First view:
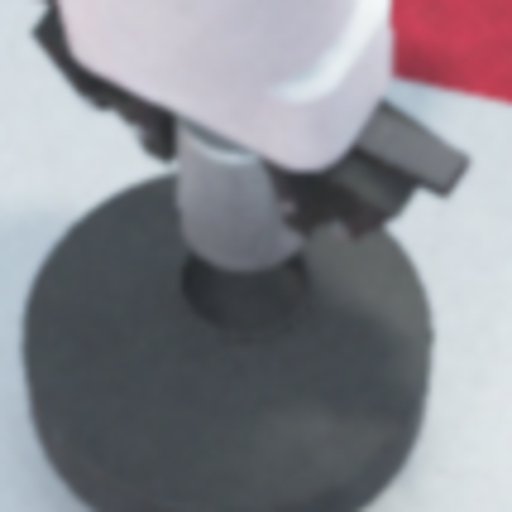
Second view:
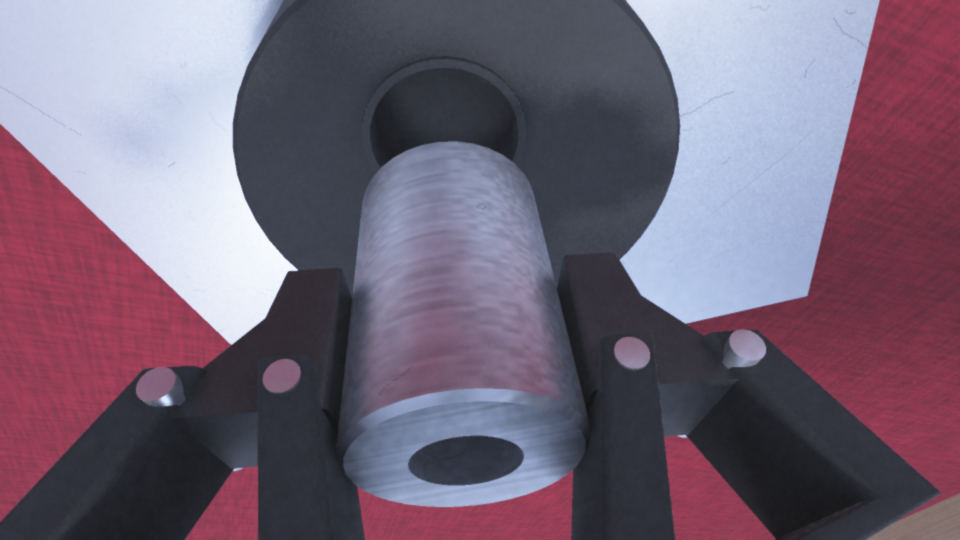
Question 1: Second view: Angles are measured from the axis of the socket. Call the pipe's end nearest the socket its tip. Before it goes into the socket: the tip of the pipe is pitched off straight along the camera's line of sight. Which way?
Toward the lens
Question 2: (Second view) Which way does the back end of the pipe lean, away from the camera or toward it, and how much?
Away from the camera, 2 degrees.
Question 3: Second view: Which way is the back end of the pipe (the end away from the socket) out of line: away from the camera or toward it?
Away from the camera
